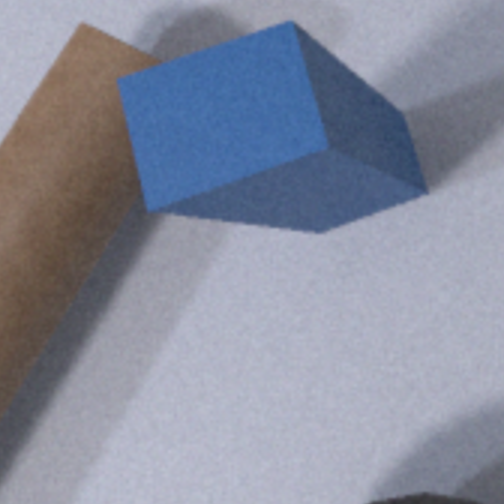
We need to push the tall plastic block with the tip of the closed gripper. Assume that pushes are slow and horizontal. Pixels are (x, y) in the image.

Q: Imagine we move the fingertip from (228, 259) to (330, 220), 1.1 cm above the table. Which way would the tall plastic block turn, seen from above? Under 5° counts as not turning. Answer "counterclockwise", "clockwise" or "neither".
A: counterclockwise
